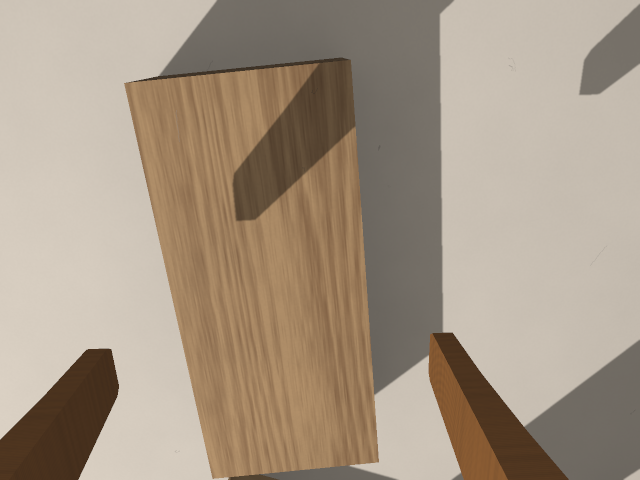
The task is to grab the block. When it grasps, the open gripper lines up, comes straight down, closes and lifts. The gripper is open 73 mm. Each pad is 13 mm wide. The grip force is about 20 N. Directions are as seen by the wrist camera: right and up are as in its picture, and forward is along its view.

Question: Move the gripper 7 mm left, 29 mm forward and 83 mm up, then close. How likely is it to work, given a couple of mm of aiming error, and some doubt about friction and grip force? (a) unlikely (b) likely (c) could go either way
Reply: c

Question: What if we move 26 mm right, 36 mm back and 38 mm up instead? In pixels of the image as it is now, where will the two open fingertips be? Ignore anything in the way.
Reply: [186, 185] and [638, 166]

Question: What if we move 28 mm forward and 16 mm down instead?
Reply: [154, 398] and [408, 386]
